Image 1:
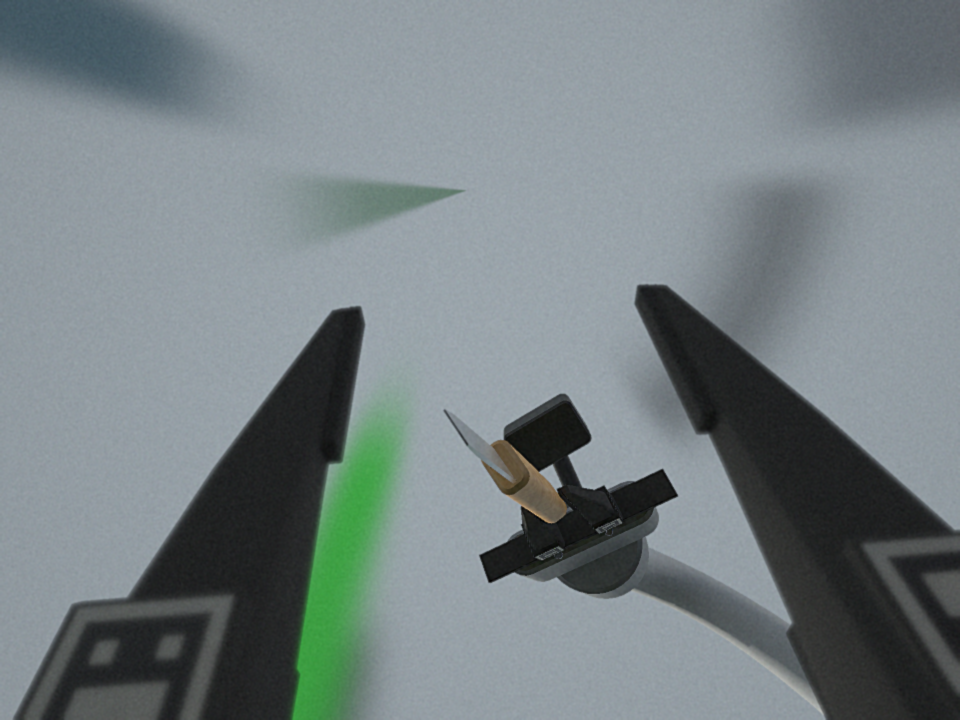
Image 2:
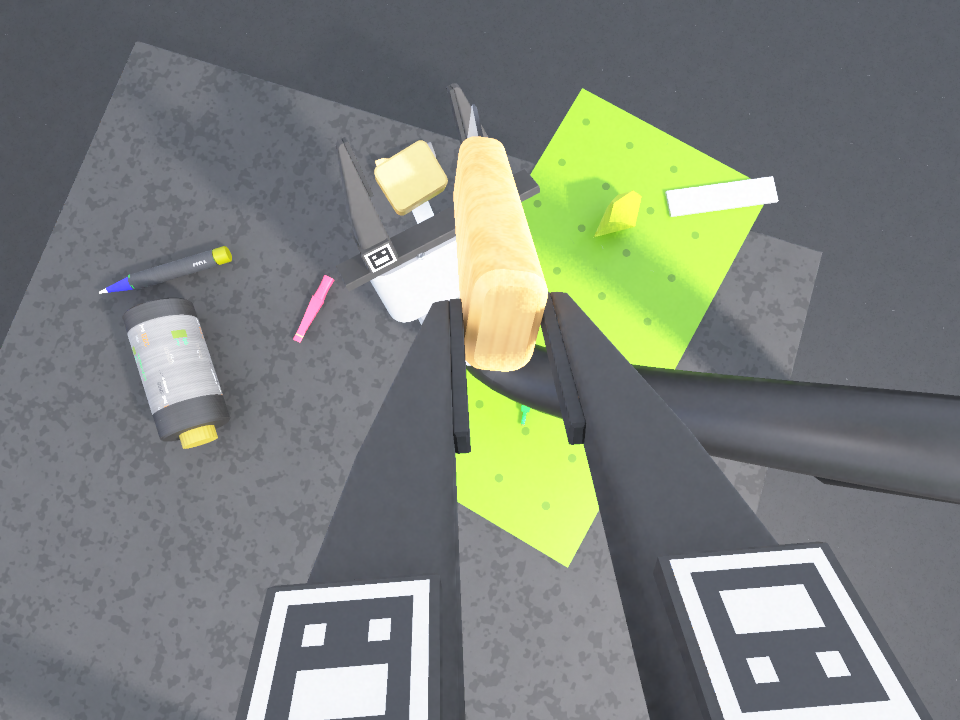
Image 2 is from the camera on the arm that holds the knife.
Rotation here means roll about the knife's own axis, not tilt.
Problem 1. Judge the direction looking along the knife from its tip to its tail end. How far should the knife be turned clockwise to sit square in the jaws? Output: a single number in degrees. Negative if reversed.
12
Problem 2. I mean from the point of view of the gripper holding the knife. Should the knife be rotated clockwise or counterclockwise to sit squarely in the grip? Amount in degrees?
12° counterclockwise
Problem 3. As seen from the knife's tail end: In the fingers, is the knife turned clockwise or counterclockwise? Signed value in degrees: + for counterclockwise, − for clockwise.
-12
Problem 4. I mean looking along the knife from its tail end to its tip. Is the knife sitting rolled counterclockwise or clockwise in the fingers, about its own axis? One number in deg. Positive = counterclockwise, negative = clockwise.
-12
